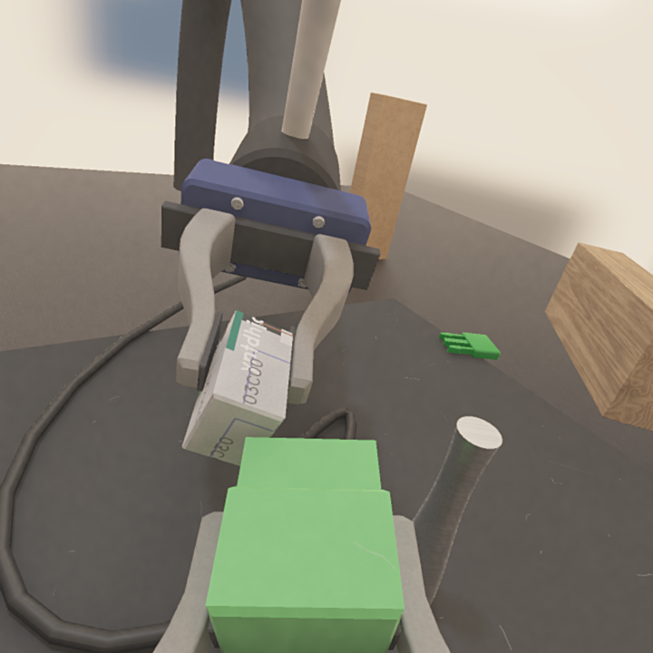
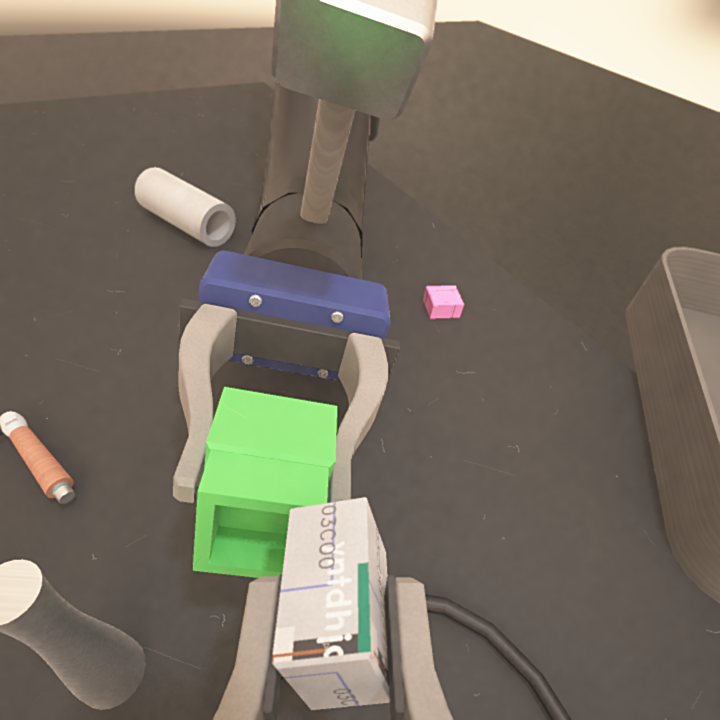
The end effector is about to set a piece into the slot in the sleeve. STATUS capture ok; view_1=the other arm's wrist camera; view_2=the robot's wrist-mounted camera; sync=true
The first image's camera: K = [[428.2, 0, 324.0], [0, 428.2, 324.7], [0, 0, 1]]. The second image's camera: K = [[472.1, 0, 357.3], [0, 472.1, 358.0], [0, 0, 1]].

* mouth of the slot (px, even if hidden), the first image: [309, 481]
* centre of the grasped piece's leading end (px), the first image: [231, 435]
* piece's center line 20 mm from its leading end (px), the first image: [243, 379]
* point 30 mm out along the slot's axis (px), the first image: [312, 398]
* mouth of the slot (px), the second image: [255, 541]
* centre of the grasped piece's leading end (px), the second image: [340, 529]
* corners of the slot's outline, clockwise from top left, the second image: [214, 504], [306, 516], [289, 573], [208, 564]
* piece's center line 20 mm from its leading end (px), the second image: [338, 610]
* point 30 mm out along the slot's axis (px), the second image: [233, 666]
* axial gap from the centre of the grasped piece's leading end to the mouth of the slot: 2.9 mm
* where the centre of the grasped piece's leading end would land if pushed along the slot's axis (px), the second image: [340, 519]
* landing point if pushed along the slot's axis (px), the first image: [229, 445]

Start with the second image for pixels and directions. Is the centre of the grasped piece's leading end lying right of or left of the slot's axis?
right

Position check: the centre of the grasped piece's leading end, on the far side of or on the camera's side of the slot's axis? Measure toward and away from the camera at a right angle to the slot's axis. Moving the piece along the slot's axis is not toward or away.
camera's side

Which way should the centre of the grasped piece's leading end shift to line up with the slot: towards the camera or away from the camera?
away

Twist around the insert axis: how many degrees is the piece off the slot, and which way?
27°, counterclockwise

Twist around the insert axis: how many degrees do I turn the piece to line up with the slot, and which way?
27°, clockwise

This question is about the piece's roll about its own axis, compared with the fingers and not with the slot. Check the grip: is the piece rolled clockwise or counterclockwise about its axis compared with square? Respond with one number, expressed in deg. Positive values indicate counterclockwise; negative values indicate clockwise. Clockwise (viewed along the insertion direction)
15
